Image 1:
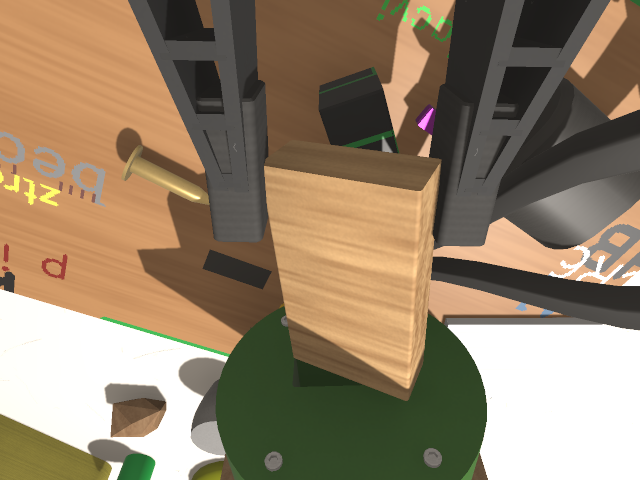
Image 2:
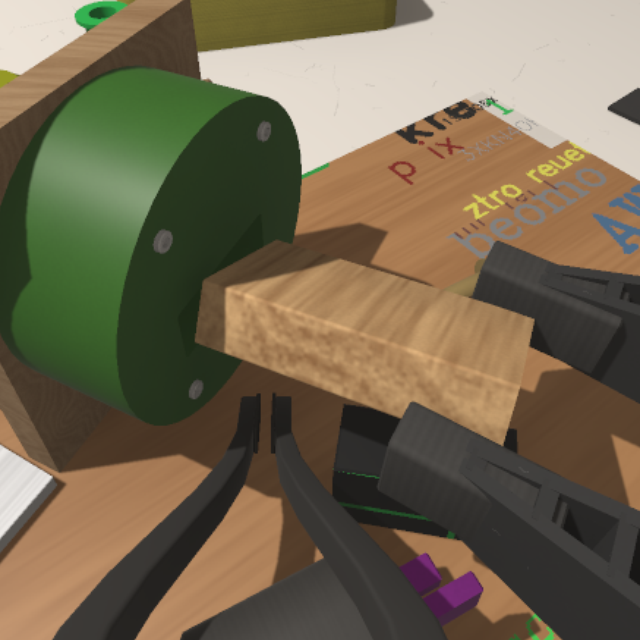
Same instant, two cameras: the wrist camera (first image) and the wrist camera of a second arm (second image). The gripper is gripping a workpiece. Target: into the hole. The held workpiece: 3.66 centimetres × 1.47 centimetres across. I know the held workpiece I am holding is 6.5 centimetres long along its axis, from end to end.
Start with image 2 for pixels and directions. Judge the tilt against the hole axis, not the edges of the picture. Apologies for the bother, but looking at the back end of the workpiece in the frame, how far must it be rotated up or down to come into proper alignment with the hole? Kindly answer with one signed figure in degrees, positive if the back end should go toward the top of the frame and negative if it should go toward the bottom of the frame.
-2°
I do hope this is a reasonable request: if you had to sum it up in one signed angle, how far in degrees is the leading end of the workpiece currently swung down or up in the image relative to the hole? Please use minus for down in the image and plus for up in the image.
-2°
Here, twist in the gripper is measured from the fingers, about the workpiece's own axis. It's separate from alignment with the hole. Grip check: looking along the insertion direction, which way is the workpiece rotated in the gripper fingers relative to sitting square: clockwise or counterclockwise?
Clockwise
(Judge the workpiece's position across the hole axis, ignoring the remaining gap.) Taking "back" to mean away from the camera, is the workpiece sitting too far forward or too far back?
too far forward
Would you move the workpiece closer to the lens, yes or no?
No
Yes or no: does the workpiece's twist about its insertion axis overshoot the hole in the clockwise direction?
Yes
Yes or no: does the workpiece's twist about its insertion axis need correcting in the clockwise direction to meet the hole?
No
